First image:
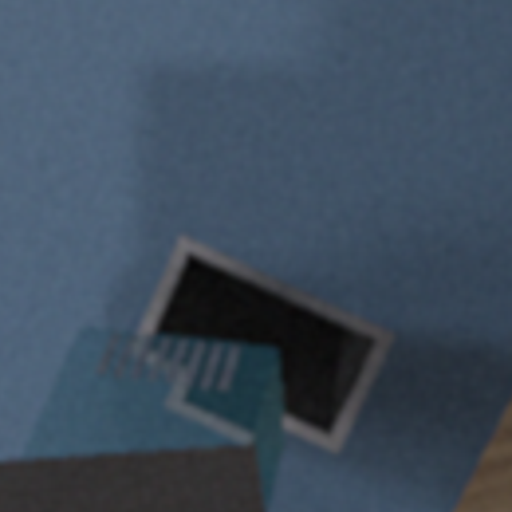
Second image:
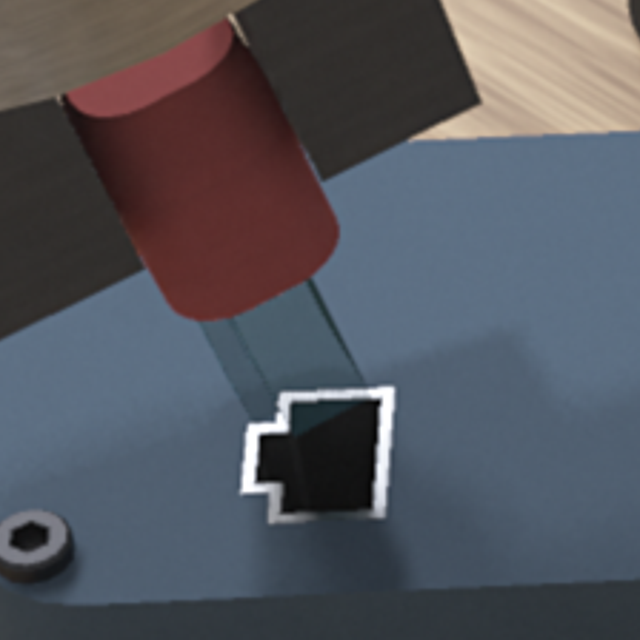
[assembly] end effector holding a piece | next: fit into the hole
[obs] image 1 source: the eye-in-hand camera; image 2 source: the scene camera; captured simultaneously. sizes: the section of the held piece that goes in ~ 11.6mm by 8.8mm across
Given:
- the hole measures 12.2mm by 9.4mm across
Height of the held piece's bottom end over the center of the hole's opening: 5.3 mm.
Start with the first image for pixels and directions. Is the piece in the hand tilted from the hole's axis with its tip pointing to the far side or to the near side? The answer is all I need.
near side

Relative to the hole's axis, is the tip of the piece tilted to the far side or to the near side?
near side

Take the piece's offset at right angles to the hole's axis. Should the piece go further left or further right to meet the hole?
right

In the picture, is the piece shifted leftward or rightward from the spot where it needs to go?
It's shifted leftward.

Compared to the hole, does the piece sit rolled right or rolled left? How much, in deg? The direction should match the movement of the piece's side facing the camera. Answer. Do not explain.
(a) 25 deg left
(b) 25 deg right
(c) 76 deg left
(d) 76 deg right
a

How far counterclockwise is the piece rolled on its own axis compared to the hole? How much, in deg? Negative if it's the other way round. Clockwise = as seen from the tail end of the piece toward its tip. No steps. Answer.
+25

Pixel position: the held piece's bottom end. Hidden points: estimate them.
x=183, y=380

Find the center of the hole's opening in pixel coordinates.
x=259, y=343

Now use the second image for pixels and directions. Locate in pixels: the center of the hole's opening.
x=331, y=455

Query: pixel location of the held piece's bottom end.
x=308, y=375

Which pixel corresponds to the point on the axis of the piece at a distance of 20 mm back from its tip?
x=216, y=194

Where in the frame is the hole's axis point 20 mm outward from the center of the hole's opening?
x=296, y=271

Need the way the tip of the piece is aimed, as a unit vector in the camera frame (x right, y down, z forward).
[0.22, 0.67, 0.71]

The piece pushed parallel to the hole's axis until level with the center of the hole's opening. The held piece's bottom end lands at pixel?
x=317, y=422

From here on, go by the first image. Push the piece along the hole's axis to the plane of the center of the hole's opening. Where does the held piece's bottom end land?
x=197, y=335
